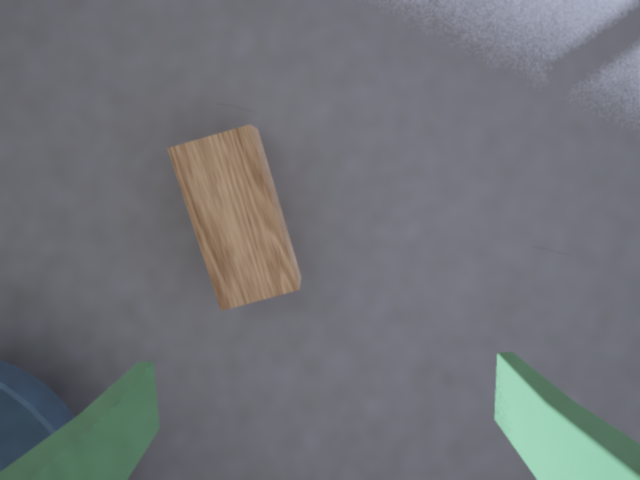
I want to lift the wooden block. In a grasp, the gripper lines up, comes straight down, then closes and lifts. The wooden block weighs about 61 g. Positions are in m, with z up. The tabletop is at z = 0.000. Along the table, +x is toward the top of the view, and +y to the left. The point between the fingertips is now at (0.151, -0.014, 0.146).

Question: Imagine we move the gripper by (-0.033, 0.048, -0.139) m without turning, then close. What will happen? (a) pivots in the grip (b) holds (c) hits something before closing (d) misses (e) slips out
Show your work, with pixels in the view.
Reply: Open fingertips: (168, 323) and (312, 319)
Their height above the table: 0.006 m
Way in: clear.
Between the pads: nothing. They close 0.005 m to the side of it.
Answer: d

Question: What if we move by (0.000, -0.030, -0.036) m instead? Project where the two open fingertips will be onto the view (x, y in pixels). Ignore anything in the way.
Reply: (288, 339) and (542, 332)

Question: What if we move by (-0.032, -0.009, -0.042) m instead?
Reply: (230, 417) and (465, 410)

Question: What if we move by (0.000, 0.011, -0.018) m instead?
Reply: (144, 362) and (433, 354)

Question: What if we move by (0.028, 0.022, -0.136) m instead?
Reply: (207, 220) and (359, 216)

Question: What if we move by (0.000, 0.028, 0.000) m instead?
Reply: (42, 395) and (381, 387)

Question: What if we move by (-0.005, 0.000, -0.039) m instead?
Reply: (200, 350) and (448, 343)
